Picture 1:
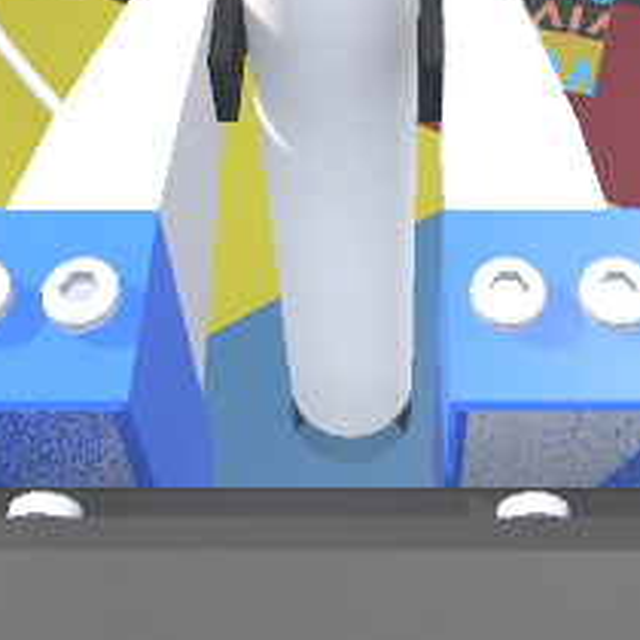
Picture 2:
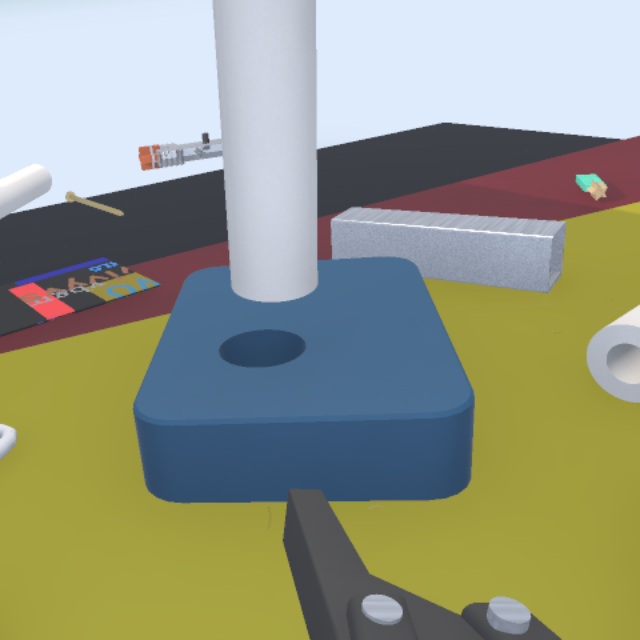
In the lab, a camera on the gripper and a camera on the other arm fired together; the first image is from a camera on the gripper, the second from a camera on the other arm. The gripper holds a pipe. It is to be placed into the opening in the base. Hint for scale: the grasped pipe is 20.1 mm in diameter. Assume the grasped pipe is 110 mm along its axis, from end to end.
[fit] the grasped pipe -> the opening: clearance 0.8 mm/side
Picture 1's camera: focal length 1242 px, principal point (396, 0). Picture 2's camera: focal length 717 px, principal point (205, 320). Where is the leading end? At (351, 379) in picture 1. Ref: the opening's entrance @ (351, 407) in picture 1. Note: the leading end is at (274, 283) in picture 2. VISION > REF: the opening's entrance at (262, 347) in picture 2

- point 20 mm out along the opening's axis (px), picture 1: (352, 344)
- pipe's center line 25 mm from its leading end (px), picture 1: (347, 300)
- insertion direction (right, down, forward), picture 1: [-0.04, 0.75, 0.66]
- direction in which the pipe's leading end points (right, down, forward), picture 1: [0.00, 0.70, 0.72]
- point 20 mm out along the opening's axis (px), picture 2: (255, 271)
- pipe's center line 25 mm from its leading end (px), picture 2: (270, 178)
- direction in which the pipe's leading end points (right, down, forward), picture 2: [0.08, 0.89, 0.46]
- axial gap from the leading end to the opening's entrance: 18.0 mm
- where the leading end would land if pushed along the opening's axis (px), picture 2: (279, 352)
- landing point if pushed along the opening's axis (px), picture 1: (350, 434)
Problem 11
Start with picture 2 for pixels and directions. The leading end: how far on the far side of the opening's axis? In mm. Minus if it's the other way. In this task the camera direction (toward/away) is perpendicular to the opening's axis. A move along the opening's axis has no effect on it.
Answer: -3.4
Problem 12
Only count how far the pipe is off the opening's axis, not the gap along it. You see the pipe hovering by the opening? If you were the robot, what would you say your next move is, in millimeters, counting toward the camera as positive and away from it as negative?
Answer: -3.4 mm
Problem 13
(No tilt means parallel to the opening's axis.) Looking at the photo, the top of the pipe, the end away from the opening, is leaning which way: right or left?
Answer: right
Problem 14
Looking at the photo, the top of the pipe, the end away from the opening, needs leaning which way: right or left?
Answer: left
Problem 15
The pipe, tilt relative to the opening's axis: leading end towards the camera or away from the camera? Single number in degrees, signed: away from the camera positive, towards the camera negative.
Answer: 4
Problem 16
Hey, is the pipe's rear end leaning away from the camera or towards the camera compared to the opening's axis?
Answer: towards
